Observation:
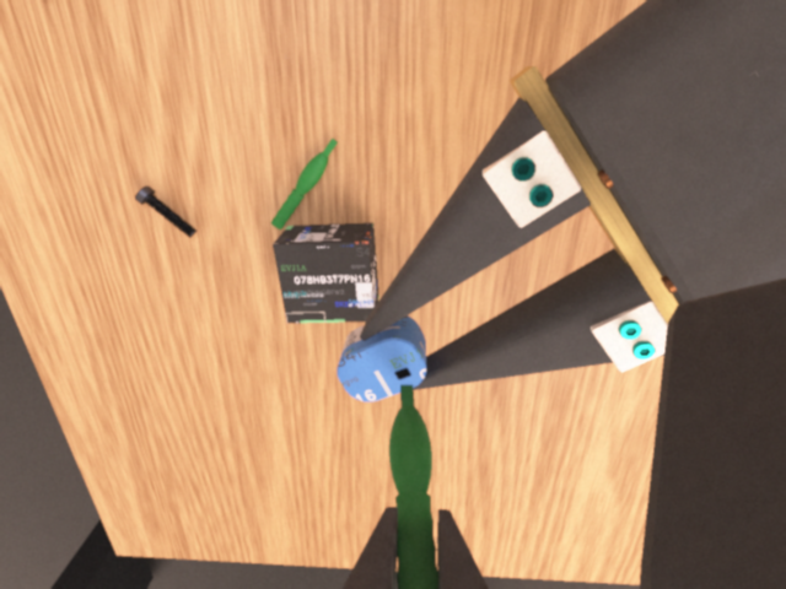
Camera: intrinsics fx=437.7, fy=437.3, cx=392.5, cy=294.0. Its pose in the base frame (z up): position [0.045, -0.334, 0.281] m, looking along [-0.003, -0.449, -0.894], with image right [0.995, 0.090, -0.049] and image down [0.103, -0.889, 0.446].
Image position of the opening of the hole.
(402, 373)
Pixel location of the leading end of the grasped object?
(406, 387)
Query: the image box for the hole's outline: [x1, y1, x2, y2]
[394, 367, 411, 380]
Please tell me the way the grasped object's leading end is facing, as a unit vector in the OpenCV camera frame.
[-0.01, -0.47, 0.88]
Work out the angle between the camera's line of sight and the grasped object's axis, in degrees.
40
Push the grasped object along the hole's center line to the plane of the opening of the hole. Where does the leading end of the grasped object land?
(407, 380)
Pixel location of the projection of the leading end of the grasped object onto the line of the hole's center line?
(402, 381)
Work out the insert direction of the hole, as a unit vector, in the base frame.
[0.02, -0.03, -1.00]
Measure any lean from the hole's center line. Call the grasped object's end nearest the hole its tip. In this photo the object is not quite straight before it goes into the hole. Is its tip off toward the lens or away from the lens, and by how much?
Toward the lens, 3°
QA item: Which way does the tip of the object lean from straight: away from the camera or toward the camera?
The tip leans 3° toward the camera.
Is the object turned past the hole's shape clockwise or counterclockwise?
clockwise
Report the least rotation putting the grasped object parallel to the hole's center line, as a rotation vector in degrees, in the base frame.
[-3, -4, 0]
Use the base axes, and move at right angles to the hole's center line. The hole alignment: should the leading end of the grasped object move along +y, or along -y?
+y
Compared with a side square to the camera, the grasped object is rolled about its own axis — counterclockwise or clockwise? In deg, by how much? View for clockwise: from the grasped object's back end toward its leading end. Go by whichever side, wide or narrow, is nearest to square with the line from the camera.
Can't tell exactly from this view: probably between 7° clockwise and 21° counterclockwise. I'd look again from closer, or from another side.
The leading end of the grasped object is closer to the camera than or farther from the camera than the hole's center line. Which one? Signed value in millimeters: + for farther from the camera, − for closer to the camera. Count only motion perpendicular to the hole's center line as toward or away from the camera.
2.5
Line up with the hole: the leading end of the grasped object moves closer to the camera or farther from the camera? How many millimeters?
2.5 mm closer
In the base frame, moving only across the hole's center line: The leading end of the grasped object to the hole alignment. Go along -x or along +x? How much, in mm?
1.6 mm -x
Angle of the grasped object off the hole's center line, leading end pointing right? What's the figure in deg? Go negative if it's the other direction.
-4
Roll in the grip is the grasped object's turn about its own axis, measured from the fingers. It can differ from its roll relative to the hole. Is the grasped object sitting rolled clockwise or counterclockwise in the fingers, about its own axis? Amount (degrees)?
Unclear from this view: somewhere between 7° clockwise and 21° counterclockwise. I'd look again from closer, or from another side.
